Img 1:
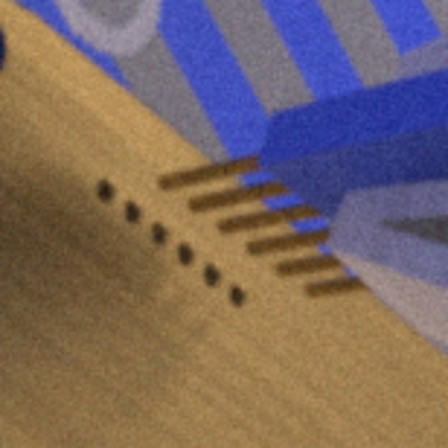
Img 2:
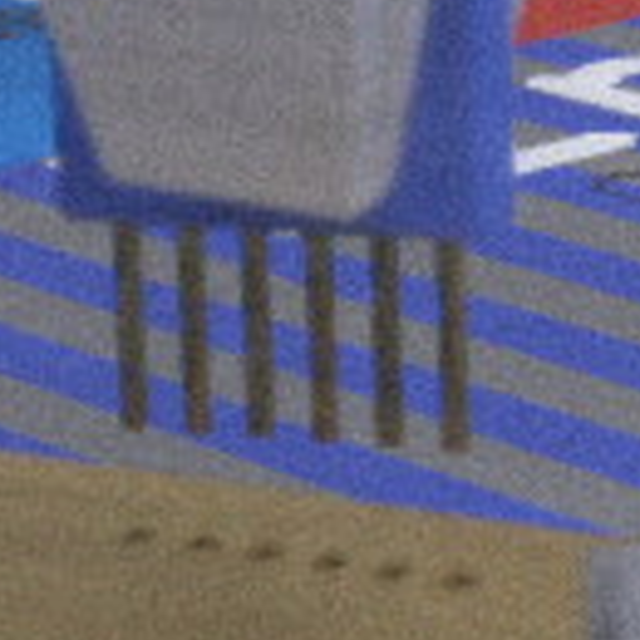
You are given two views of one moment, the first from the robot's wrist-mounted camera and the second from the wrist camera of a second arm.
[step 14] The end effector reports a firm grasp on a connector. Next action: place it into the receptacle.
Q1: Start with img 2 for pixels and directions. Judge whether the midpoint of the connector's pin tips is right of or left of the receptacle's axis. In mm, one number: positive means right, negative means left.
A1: 0

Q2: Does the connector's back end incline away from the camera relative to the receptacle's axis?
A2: yes

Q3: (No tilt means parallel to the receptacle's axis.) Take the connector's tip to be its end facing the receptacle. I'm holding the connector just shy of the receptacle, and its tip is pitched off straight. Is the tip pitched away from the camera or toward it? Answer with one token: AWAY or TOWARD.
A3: TOWARD

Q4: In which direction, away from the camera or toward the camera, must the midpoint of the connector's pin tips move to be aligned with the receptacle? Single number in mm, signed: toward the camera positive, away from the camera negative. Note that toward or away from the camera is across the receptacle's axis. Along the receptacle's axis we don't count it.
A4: 0

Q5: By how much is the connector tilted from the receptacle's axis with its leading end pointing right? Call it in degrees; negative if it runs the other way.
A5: 1
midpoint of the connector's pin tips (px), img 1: (237, 237)
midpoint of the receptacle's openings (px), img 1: (174, 243)
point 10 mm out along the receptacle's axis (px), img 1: (324, 234)
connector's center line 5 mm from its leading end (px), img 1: (313, 223)
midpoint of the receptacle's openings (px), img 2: (294, 556)
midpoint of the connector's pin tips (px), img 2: (293, 438)
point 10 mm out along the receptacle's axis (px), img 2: (291, 291)
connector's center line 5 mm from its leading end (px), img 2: (288, 301)
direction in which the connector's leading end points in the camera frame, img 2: [0.02, 0.97, 0.25]
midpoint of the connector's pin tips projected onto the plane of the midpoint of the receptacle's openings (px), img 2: (294, 554)
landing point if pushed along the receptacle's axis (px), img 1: (174, 241)
